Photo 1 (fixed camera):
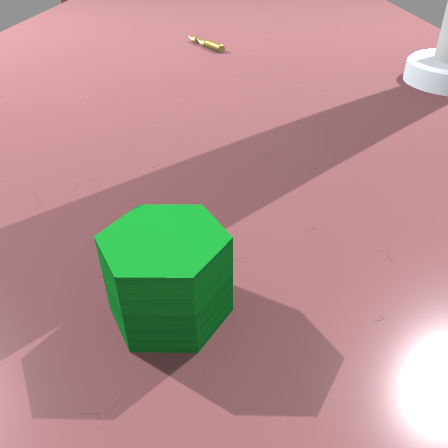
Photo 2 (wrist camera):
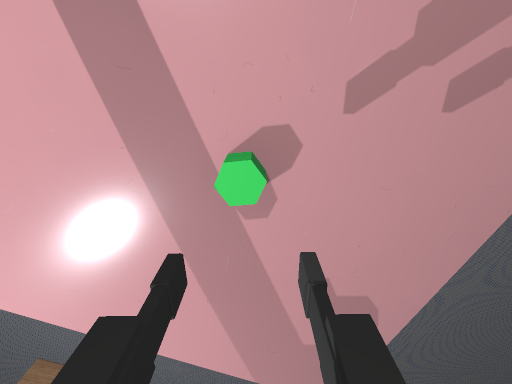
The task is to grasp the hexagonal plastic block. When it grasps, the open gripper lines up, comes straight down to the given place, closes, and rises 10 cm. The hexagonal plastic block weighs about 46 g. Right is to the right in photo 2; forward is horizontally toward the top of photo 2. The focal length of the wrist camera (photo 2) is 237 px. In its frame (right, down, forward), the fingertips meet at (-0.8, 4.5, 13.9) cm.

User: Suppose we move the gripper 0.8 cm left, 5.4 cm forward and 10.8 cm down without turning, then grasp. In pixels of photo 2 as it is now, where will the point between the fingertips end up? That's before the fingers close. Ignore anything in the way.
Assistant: (238, 142)

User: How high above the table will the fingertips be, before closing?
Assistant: 1.0 cm

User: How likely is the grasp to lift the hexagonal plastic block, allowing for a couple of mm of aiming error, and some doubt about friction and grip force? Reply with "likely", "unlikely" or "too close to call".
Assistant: unlikely

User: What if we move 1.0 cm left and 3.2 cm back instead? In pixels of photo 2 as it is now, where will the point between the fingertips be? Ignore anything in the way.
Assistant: (227, 309)

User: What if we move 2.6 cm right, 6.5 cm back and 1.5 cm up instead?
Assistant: (285, 368)

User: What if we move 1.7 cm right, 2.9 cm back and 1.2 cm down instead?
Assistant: (268, 291)

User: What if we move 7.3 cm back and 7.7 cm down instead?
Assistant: (248, 275)

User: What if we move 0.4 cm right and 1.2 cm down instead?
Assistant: (250, 255)

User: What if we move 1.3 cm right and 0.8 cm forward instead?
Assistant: (265, 257)

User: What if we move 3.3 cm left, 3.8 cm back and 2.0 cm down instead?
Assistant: (199, 292)
